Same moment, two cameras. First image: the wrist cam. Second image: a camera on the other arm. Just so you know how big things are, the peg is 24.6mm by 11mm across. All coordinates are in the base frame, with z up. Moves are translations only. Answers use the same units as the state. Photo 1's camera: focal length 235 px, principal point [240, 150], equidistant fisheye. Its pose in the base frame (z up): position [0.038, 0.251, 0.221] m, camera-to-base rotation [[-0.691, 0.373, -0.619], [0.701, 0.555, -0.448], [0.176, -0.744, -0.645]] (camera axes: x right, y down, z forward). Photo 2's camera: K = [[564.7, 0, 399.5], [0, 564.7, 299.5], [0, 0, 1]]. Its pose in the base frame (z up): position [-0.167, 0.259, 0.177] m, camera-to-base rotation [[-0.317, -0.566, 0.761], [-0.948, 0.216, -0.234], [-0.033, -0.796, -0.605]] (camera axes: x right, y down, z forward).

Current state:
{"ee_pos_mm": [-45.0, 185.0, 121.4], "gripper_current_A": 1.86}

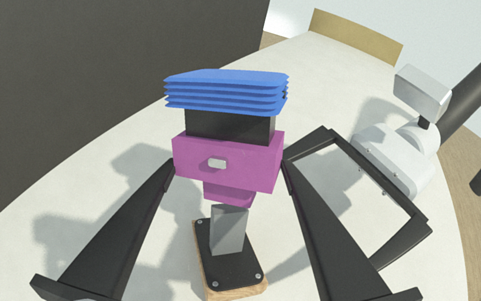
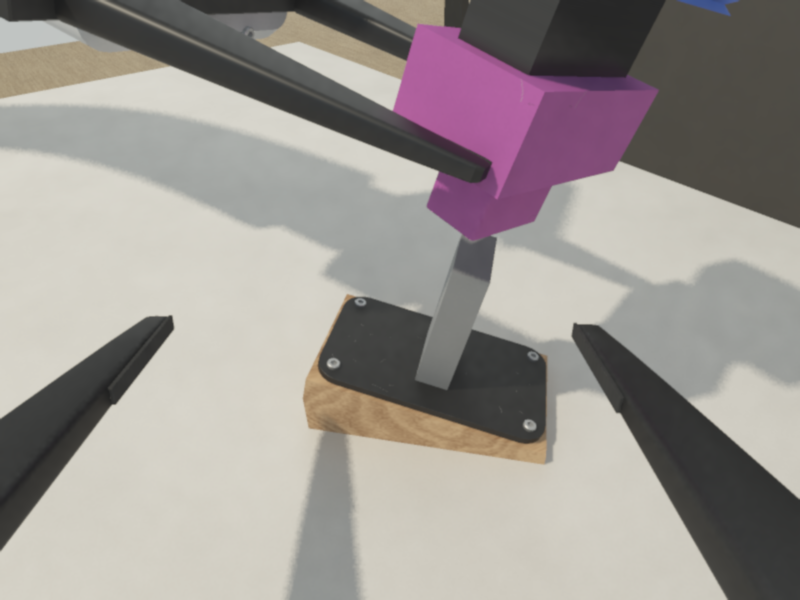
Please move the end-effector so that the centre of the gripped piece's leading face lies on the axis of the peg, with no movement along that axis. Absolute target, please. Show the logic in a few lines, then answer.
Now at [-45.0, 185.0, 121.4]
Move by [-2.1, -1.0, -0.5]
x: -45.0 - 2.1 = -47.1
y: 185.0 - 1.0 = 184.0
z: 121.4 - 0.5 = 120.9
Answer: [-47.1, 184.0, 120.9]
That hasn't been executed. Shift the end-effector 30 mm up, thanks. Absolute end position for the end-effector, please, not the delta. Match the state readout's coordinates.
[-45.0, 185.0, 151.4]
